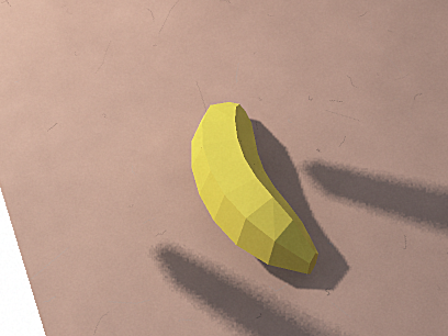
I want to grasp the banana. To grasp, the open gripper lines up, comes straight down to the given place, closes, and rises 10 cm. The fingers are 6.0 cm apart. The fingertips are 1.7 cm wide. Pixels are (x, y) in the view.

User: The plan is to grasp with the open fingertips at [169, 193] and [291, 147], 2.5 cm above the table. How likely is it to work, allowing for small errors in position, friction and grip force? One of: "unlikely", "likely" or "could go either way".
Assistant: could go either way
